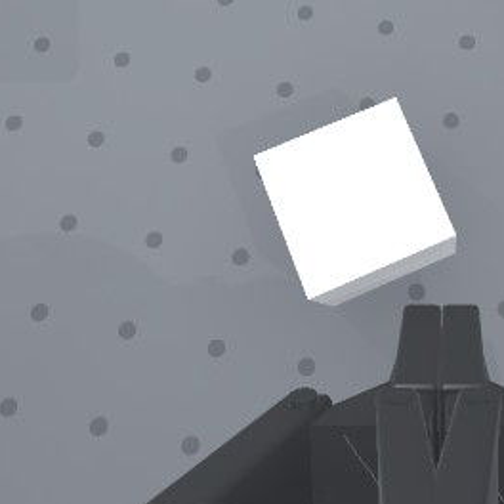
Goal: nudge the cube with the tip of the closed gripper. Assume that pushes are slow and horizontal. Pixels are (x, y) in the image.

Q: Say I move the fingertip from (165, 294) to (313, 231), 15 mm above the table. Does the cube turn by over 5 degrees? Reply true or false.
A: false
